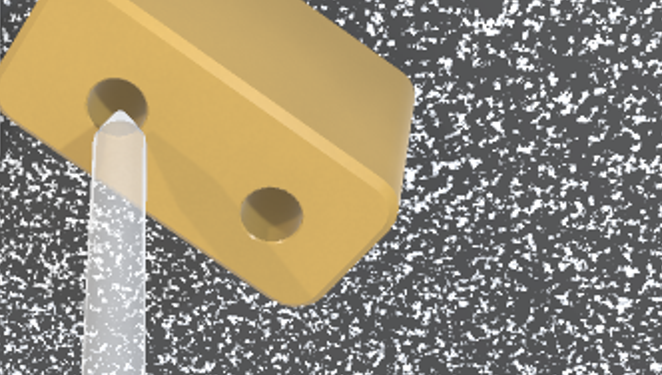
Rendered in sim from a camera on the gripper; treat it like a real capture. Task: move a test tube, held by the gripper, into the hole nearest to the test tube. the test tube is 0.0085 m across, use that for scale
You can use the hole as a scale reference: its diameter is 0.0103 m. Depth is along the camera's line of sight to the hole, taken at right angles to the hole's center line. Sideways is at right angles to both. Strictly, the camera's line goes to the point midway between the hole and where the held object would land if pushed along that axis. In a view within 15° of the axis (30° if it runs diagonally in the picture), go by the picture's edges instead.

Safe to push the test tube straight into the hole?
Not yet. Tilt the test tube's rear end 15° left and 2° toward the camera, pivoting on its tip. Move the test tube 1 mm left and 1 mm away from the camera. Then push it straight in.

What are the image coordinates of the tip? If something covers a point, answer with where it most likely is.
(120, 116)

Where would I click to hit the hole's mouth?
(116, 108)

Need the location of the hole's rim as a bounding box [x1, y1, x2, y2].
[86, 79, 146, 137]

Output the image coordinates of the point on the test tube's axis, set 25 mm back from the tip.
(117, 210)

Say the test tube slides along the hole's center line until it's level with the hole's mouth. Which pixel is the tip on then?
(126, 105)
